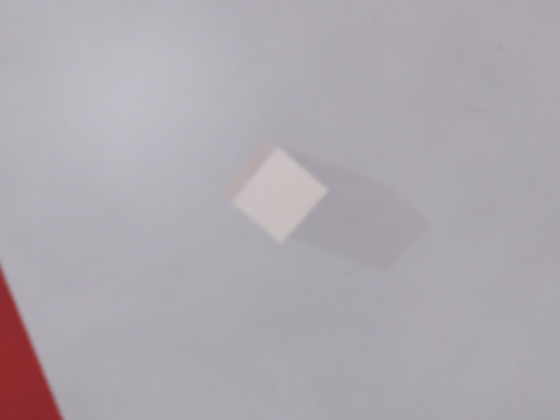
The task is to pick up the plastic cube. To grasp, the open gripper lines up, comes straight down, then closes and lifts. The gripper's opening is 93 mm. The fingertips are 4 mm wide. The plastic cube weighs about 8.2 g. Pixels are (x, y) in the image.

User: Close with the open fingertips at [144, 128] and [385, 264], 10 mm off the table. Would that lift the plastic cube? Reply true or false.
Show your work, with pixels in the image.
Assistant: Way in: clear.
The fingers overlap it by 11 mm from their tips.
Width at the pads: 21 mm
Once gripped, the pads press on it about 10° from head-on.
Weight: about 8.2 g
Center of mass: [272, 190], 3 mm horizontally from the middle of where it's gripped
The pads can hold that.
Answer: true
